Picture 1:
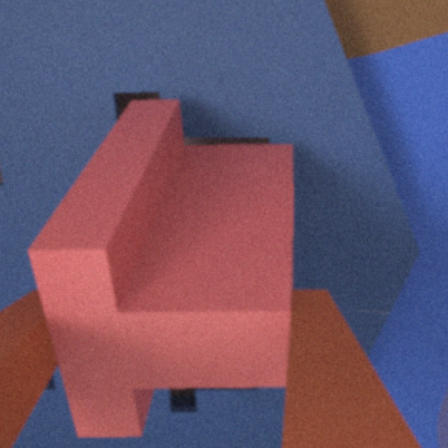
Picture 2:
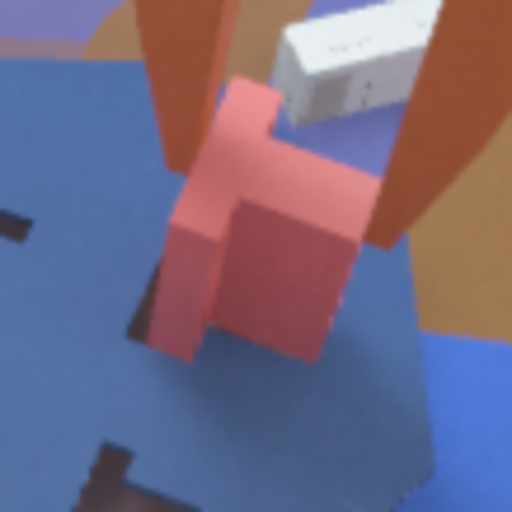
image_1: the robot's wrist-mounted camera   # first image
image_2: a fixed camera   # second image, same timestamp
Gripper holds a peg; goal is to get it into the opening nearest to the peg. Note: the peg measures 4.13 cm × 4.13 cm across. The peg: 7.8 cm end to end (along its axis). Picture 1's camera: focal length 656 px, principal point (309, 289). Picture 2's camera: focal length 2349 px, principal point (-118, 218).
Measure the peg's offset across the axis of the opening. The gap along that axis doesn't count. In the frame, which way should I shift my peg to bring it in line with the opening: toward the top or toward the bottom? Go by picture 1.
top
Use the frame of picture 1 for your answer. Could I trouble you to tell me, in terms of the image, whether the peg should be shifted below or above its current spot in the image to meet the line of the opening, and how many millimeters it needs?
Above, 0.7 mm
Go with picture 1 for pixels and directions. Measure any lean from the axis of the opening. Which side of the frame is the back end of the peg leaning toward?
Right
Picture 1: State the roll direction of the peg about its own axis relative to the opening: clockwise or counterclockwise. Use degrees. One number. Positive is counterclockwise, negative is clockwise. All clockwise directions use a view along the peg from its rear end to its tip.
-1
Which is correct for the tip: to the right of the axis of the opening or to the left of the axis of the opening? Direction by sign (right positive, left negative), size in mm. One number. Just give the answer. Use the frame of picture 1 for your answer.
6.7
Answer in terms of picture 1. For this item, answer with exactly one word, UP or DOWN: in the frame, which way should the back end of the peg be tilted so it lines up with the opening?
UP
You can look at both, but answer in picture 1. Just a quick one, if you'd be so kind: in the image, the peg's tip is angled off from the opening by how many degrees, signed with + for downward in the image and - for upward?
-10°
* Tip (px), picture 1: (218, 174)
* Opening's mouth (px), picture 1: (196, 168)
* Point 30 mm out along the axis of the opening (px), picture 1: (173, 196)
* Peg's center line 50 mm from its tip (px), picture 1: (194, 267)
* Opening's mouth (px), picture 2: (225, 303)
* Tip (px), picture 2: (250, 307)
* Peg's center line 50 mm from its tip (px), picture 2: (272, 229)
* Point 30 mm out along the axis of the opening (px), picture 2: (240, 239)
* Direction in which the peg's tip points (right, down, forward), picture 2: [0.04, 0.41, 0.91]
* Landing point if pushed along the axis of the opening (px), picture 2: (249, 314)
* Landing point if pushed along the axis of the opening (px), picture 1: (219, 171)
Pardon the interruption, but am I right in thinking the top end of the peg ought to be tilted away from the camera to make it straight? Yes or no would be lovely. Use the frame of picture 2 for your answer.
Yes
